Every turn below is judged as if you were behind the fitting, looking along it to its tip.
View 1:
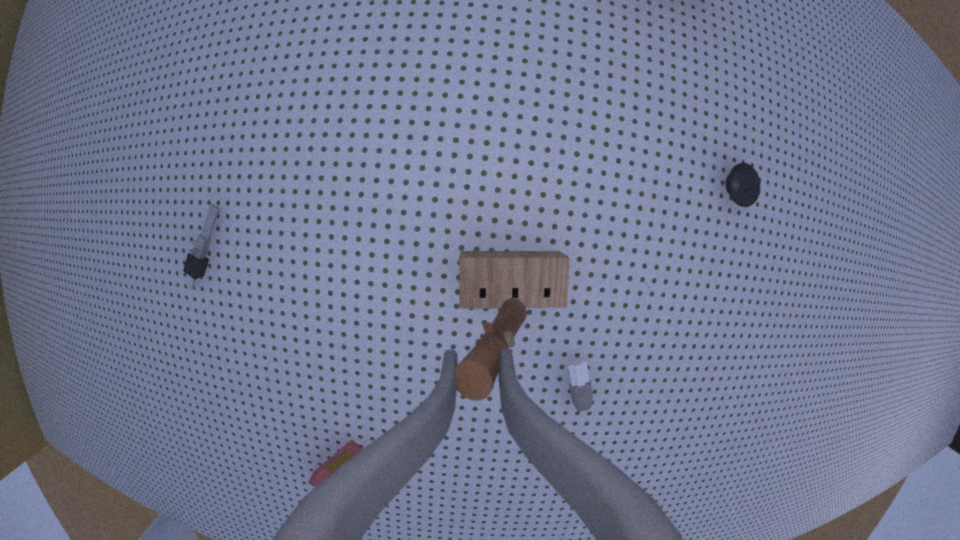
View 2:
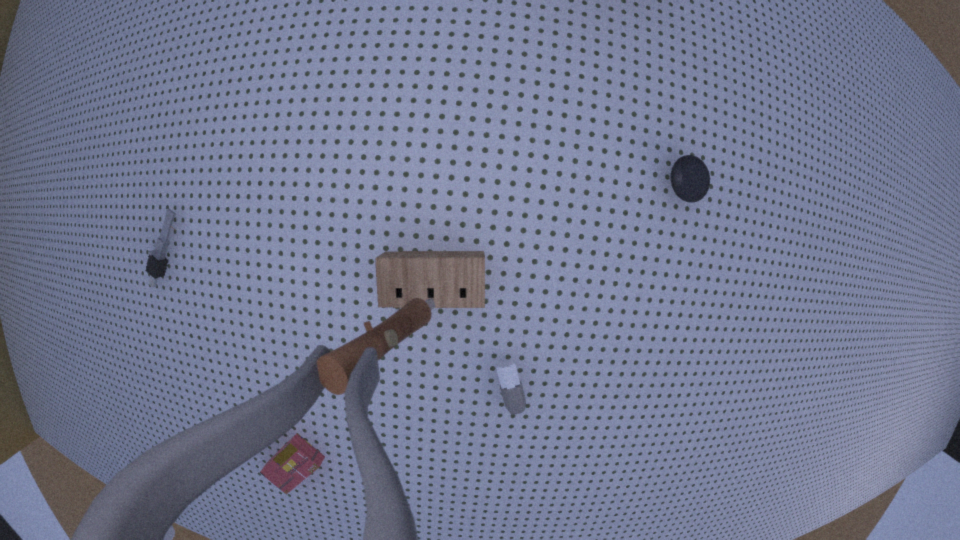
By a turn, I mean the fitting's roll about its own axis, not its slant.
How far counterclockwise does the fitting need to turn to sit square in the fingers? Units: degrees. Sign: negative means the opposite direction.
-18
